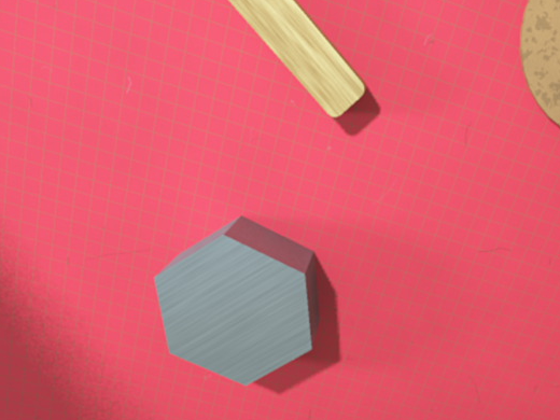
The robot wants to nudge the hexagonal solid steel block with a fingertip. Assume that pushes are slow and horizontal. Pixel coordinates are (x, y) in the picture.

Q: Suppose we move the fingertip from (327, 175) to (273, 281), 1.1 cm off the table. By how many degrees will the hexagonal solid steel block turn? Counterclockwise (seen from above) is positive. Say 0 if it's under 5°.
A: -10
